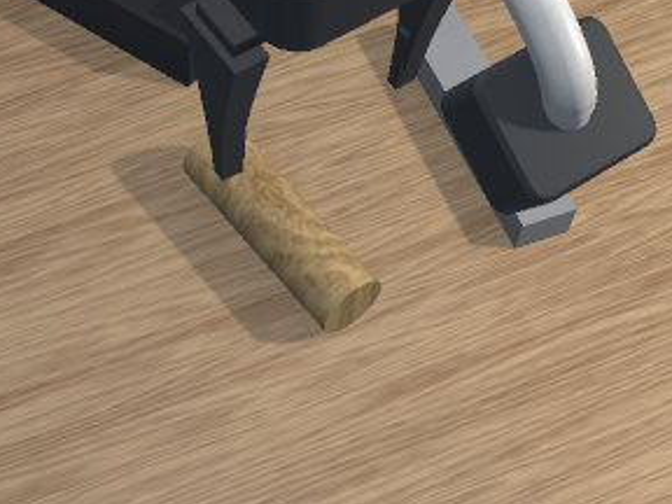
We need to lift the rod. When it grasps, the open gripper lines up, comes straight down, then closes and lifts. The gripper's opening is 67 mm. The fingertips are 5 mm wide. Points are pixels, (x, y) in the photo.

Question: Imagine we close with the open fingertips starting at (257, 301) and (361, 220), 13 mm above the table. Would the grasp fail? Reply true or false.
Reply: false
